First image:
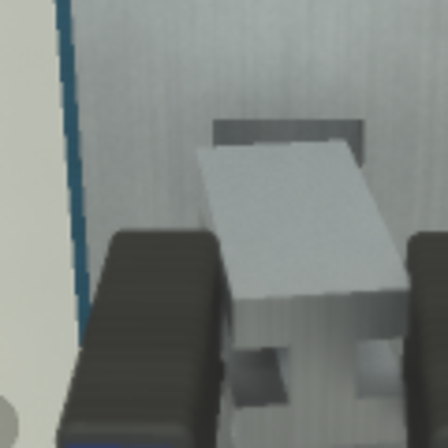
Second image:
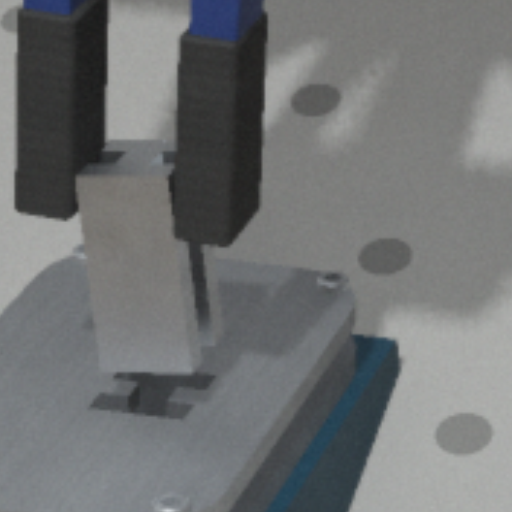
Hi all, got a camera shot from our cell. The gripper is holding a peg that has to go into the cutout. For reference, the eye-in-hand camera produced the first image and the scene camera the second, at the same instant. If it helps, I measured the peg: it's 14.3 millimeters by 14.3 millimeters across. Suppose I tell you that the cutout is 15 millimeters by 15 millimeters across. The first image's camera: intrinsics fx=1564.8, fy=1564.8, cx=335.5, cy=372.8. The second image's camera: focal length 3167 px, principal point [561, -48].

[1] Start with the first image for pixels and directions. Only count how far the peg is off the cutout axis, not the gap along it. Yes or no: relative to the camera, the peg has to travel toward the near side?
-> No
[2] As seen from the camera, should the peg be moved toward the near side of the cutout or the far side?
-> far
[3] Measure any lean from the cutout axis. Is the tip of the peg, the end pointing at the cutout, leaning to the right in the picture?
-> No
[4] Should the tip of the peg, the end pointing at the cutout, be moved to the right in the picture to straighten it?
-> Yes
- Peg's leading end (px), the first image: [271, 212]
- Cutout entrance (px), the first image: [288, 190]
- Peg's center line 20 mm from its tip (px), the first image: [302, 309]
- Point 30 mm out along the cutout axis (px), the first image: [304, 329]
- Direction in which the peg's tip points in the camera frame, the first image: [-0.17, -0.50, 0.85]
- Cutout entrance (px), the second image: [153, 391]
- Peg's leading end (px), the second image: [162, 352]
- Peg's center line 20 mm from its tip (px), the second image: [146, 227]
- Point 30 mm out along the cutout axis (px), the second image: [147, 207]
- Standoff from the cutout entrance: 7.0 mm
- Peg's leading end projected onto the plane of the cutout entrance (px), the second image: [164, 394]
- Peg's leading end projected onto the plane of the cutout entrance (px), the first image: [269, 184]
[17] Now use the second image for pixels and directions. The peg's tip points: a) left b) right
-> b
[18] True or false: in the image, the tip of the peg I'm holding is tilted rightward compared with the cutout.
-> True
